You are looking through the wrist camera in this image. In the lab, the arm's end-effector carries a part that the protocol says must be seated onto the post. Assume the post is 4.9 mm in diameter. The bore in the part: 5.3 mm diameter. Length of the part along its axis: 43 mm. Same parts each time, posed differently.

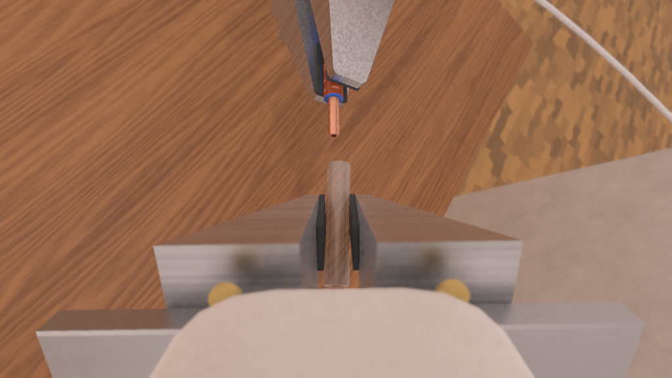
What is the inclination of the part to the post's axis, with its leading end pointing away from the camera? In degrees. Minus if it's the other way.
0
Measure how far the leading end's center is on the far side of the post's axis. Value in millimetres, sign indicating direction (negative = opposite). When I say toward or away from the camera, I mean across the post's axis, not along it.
-1.1
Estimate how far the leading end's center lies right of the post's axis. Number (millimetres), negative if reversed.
1.8
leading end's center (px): x=339, y=165
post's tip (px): x=333, y=135
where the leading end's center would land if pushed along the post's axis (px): x=338, y=134

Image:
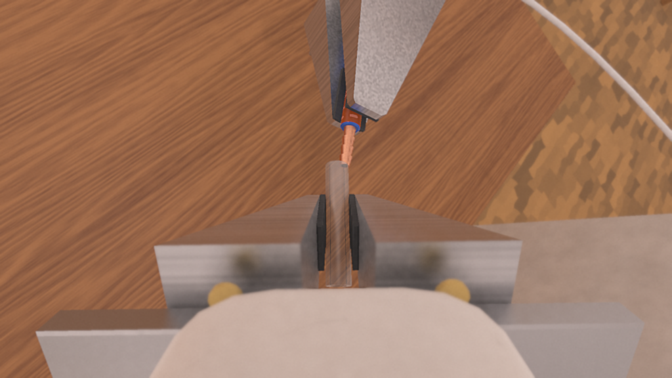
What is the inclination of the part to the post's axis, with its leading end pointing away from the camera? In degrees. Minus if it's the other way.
-1
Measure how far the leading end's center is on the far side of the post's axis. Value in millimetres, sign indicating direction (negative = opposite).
-1.4
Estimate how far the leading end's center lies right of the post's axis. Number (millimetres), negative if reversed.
-2.9
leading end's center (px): x=336, y=165
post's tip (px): x=344, y=166
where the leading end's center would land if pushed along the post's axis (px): x=337, y=163

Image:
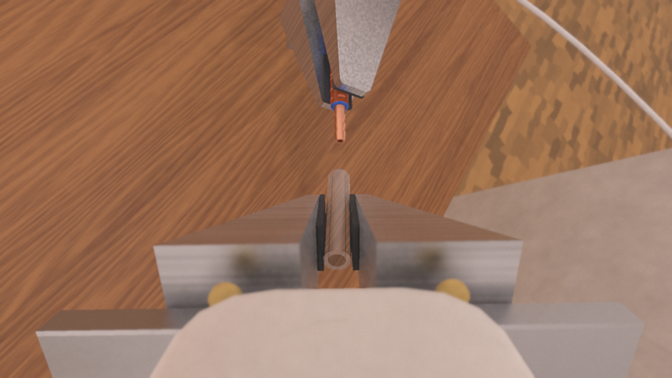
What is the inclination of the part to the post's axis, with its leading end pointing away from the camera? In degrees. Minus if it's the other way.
32
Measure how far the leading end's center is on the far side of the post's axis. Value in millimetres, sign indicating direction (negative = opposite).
-0.7
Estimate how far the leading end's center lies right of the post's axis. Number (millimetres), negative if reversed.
-0.8
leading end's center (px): x=338, y=177
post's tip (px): x=340, y=141
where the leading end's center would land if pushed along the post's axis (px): x=338, y=140

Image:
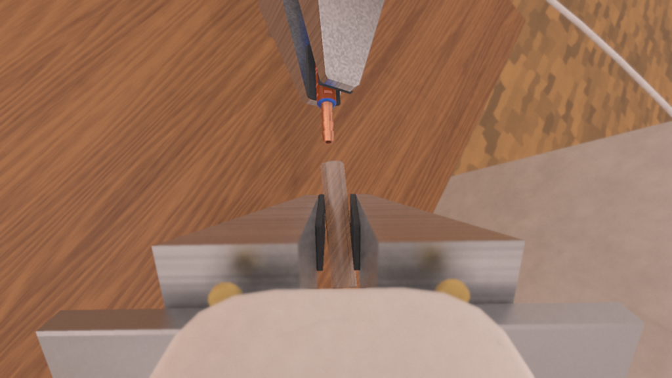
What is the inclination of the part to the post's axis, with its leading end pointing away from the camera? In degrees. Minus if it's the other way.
-4
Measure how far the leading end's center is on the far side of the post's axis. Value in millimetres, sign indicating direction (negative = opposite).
-4.1
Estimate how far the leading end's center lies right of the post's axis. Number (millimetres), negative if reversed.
1.0
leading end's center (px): x=332, y=164
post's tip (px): x=328, y=142
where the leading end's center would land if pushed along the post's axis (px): x=330, y=137

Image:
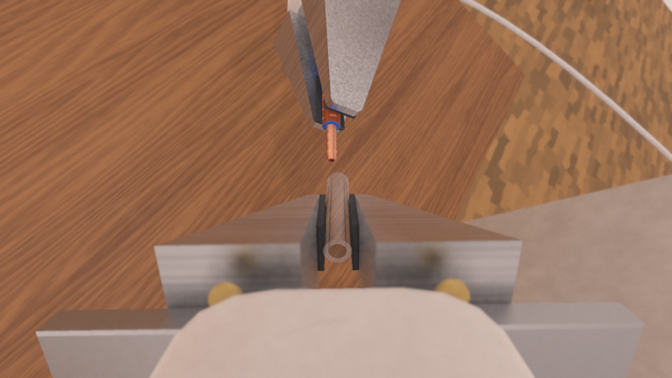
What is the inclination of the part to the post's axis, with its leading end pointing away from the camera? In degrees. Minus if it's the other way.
35
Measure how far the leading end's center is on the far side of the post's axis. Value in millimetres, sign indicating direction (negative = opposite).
1.9
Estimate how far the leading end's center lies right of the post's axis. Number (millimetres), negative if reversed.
2.5
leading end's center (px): x=337, y=181
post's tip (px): x=331, y=160
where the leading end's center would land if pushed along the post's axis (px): x=337, y=162

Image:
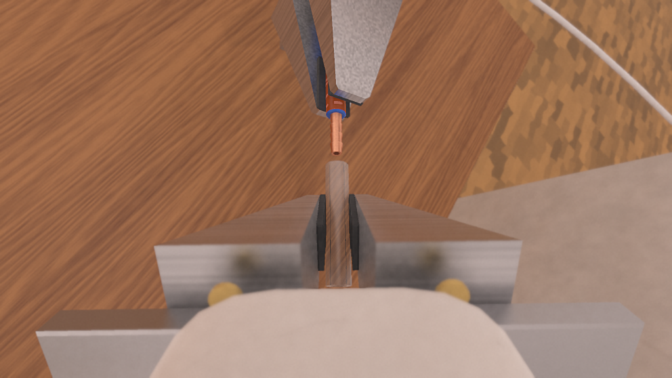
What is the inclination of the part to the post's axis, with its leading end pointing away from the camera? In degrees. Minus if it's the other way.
0
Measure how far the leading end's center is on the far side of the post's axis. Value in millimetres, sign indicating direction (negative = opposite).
0.0
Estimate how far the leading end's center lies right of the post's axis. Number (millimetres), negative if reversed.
0.0
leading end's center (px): x=336, y=165
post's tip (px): x=336, y=153
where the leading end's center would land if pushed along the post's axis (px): x=336, y=153

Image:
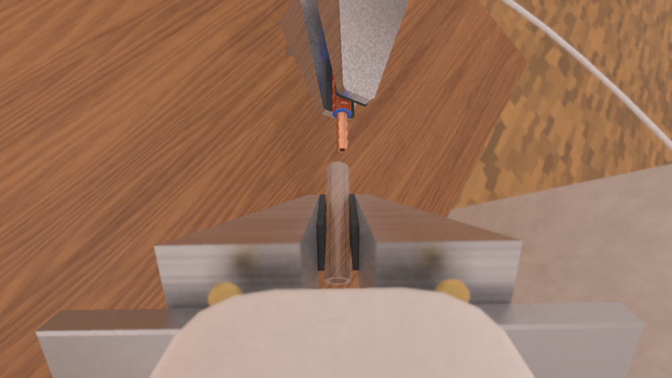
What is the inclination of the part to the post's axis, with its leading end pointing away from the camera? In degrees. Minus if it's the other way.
8
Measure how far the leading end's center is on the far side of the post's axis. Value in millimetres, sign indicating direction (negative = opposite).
-2.4
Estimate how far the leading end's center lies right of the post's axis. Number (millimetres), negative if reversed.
-1.9
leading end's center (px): x=337, y=167
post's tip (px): x=342, y=150
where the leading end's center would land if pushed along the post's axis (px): x=337, y=147

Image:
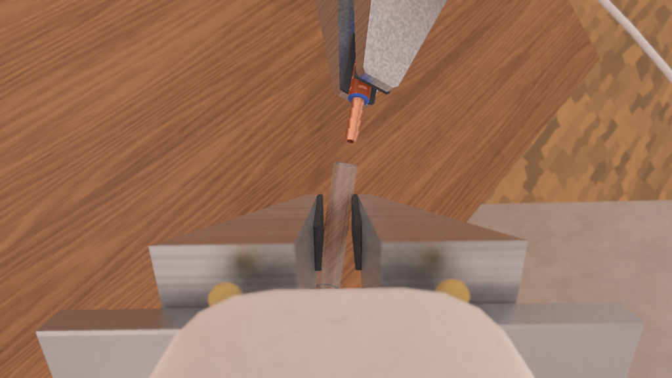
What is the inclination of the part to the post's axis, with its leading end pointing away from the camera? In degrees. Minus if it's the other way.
-15
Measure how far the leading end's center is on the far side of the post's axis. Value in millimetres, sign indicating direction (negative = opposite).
3.5
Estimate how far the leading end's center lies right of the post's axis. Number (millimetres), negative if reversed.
-0.2
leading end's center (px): x=345, y=164
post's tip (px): x=350, y=141
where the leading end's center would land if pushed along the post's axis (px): x=349, y=145
